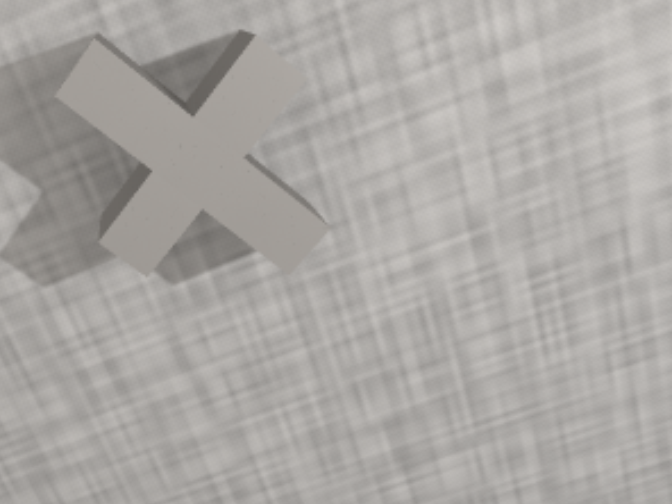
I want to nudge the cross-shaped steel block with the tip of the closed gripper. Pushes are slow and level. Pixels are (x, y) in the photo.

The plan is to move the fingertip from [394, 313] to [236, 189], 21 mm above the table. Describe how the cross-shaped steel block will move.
It slides along with almost no turn.
